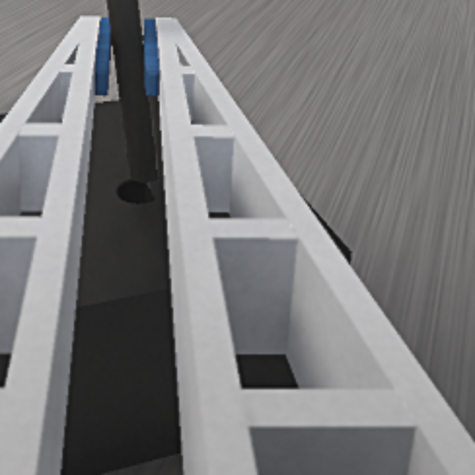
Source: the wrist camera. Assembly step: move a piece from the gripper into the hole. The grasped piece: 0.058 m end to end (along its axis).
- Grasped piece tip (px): x=147, y=171
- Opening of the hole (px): x=138, y=190
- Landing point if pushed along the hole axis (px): x=146, y=189
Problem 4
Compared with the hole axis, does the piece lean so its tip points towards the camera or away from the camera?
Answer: Away
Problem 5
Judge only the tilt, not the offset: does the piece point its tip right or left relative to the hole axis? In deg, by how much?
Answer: 7.0 deg right
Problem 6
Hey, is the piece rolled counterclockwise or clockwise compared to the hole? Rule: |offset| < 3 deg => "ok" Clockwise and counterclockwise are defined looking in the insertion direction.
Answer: Clockwise
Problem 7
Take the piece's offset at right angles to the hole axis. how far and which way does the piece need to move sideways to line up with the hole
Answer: 1.7 mm left
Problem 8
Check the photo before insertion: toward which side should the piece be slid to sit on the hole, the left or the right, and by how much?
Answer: The left, 1.7 mm
